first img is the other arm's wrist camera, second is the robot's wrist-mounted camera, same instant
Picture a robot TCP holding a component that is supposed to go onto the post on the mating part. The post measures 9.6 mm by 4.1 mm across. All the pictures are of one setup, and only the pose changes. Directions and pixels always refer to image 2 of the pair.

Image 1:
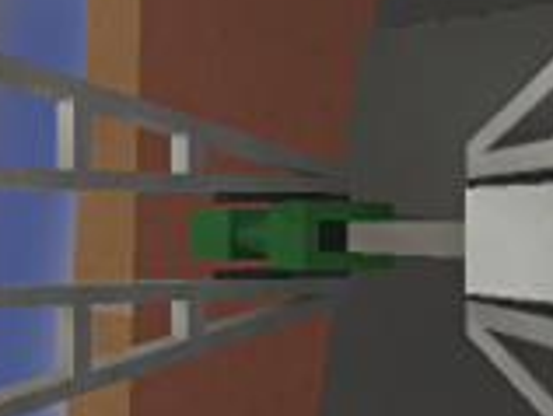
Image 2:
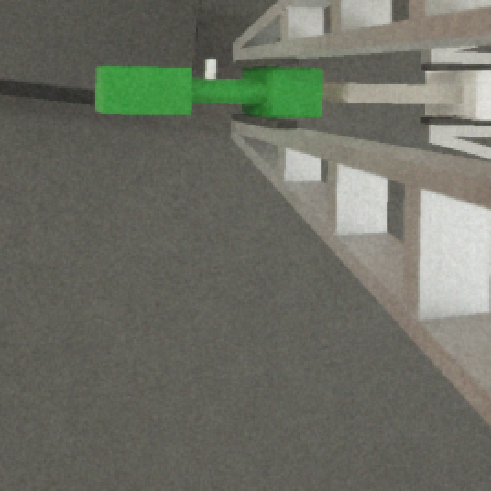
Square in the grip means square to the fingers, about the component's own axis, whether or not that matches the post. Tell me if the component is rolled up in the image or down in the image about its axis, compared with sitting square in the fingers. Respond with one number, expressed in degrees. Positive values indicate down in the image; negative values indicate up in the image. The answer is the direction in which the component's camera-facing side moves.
0
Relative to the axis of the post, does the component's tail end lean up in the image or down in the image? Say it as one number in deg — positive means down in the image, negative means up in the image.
0
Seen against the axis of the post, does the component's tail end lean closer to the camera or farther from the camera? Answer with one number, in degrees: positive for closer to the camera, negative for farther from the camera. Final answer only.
0
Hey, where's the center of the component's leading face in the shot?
(304, 92)

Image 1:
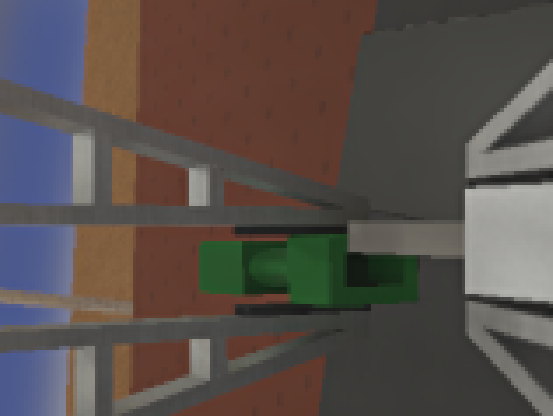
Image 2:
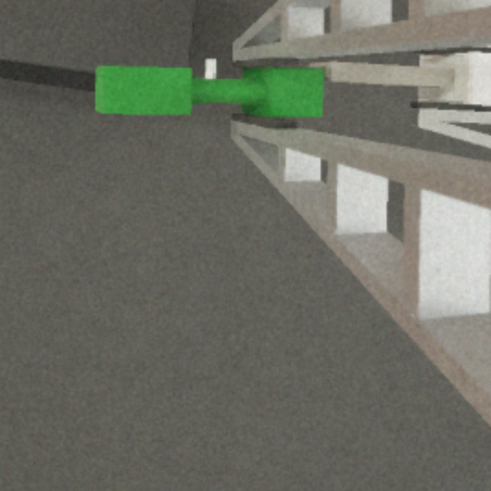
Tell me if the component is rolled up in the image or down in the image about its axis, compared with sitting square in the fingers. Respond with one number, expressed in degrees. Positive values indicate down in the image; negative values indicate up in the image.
0
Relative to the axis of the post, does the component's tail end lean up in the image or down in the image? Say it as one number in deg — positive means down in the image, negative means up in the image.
2
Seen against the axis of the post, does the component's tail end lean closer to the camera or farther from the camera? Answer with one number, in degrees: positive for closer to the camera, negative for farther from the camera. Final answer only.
3
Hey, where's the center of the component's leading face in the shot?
(304, 92)

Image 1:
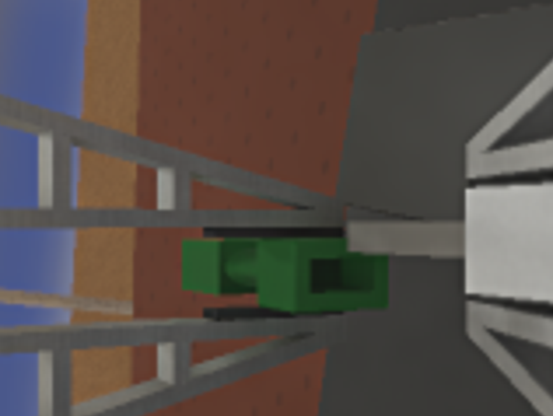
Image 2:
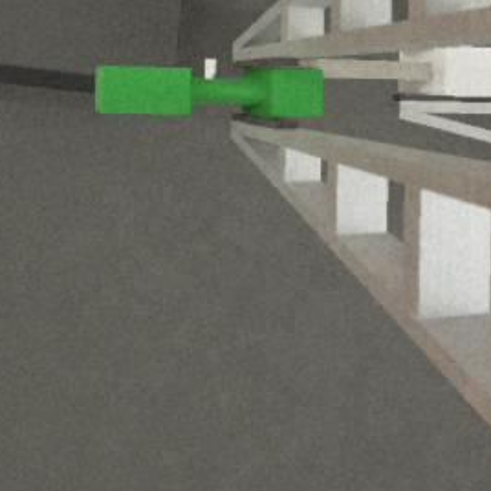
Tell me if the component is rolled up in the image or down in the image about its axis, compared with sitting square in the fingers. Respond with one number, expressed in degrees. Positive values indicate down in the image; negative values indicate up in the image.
0
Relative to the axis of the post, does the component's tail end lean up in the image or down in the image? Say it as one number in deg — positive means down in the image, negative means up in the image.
0
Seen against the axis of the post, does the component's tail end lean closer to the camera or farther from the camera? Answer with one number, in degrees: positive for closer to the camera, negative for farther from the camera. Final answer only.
0
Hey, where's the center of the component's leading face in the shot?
(304, 92)
